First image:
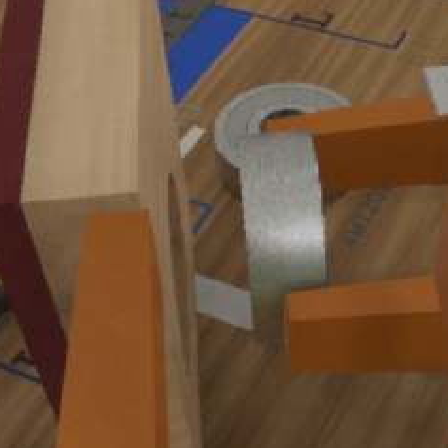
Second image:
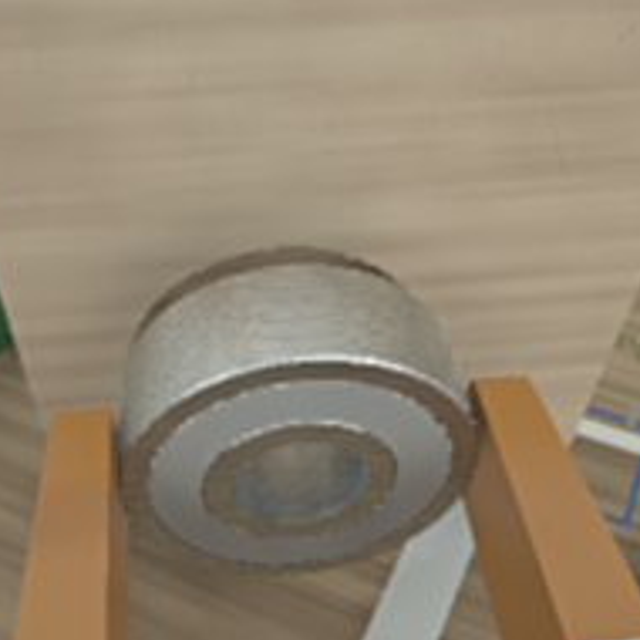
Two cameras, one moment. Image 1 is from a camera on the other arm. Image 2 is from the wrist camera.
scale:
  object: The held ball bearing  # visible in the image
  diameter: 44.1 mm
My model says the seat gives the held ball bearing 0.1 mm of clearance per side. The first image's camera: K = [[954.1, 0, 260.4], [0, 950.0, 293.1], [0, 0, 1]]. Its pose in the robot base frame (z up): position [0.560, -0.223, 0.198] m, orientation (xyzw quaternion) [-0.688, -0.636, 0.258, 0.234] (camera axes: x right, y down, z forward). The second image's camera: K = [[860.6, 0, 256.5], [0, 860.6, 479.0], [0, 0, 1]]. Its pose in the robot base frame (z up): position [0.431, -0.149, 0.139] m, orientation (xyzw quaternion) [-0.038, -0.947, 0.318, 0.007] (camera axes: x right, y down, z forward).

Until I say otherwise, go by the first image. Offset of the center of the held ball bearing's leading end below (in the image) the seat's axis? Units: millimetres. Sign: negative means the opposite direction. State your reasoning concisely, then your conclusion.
Leading end at (246, 242), seat at (182, 278)
Gap along the axis ≈ 14.5 mm
Pushed straight in, it lands at (176, 248)
Its miss has a component of 29.8 px up in the image
Scale that way ≈ 4.7 px/mm
Offset = 29.8 / 4.7 = 6.3 mm
=> -6.3
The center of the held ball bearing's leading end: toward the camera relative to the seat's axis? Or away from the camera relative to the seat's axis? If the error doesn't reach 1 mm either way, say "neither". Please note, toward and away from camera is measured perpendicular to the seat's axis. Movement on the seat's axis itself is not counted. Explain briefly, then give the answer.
The first image: leading end at (246, 242), seat at (182, 278)
The second image: leading end at (286, 396), seat at (278, 371)
Let g be the gap along the axis, d the offset away from the first image's camera, and s the offset downward in the first image
s ≈ -6.3 mm
In the first image it looks 13.9 mm out along the axis: 1.0 g + 0.07 d = 13.9
In the second image it looks 0.5 mm across the axis (right is positive): 0.59 d - 0.81 s = 0.5
Solving: g = 14.4 mm, d = -7.8 mm
=> Toward
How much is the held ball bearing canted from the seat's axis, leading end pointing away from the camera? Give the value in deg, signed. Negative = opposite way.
0
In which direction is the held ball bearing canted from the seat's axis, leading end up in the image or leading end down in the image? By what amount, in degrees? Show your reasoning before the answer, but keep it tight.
Leading end at (246, 242)
10 mm back along its center line: (293, 238)
If it were straight, that would be at (293, 237)
The difference has a component of 0.6 px down in the image
At about 4.8 px/mm, that's 0.6 / 4.8 = 0.1 mm
Its rear end leans asin(0.1 / 10) = 1° that way, so its leading end points up in the image
=> Up, 1 deg
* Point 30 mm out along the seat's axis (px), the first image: (320, 264)
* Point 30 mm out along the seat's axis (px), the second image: (304, 534)
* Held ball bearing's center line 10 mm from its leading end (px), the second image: (295, 455)
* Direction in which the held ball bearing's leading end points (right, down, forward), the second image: [-0.09, -0.80, 0.59]
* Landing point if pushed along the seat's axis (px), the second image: (274, 321)
